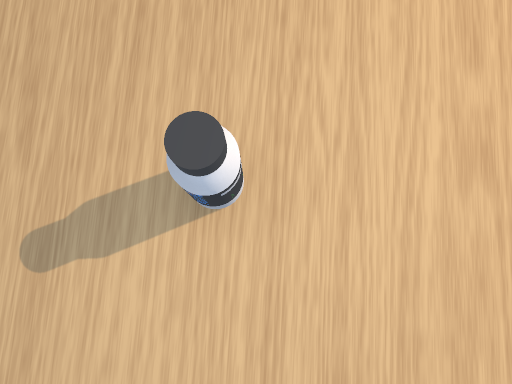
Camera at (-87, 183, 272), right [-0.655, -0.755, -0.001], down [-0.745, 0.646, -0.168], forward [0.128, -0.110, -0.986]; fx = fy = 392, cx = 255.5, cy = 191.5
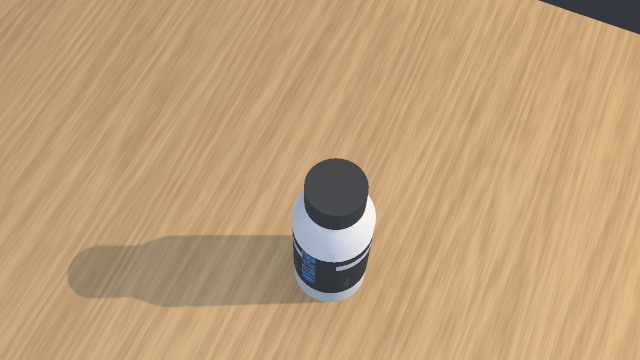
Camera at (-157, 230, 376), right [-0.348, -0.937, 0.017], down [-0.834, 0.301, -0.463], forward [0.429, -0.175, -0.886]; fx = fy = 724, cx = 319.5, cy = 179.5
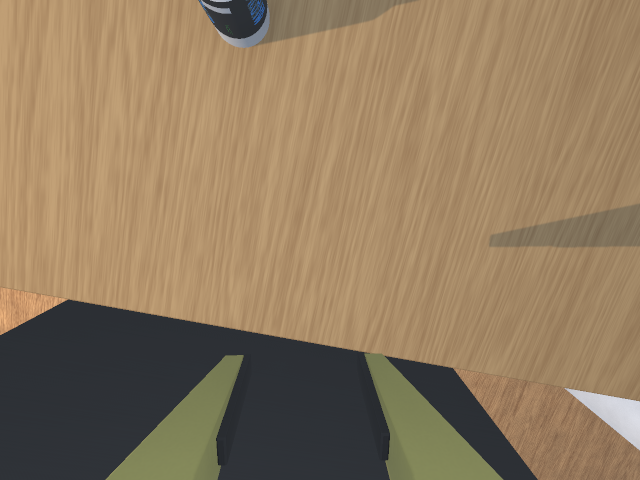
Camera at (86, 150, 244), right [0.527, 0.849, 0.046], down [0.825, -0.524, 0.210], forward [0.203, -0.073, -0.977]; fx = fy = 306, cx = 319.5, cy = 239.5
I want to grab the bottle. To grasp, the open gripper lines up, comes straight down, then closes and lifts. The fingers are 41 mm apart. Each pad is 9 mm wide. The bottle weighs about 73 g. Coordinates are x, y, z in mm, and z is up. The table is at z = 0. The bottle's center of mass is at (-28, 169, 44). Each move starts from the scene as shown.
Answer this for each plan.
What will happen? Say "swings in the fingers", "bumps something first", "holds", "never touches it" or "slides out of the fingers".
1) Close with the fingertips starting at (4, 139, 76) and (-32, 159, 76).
bumps something first
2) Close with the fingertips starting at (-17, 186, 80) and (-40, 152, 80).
holds
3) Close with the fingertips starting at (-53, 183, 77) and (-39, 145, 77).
slides out of the fingers
